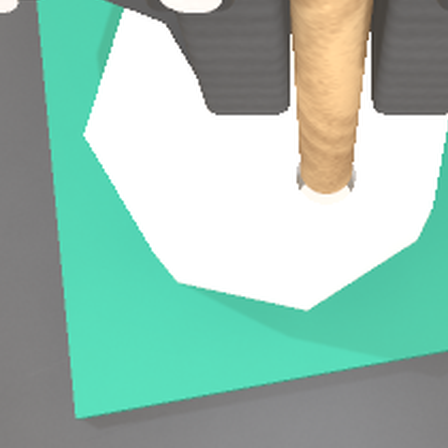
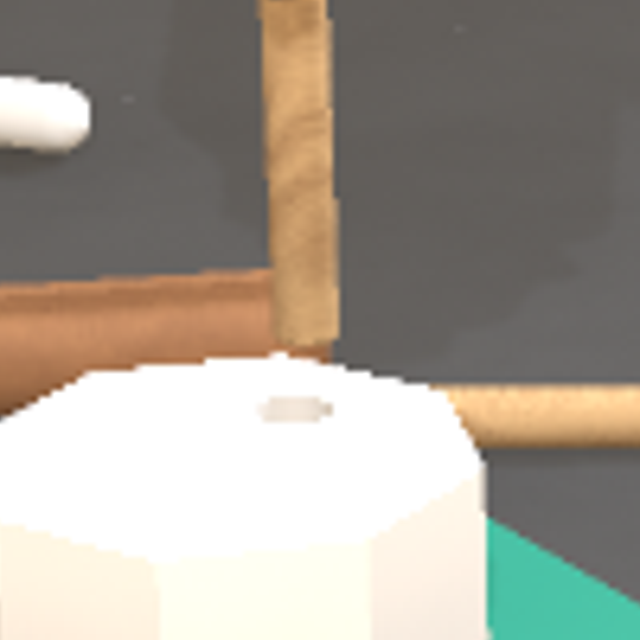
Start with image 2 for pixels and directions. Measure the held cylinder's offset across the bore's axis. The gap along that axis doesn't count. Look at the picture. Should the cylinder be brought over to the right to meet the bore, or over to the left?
left
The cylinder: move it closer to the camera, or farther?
Closer
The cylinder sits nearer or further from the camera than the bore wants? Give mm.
Further, 0.7 mm.
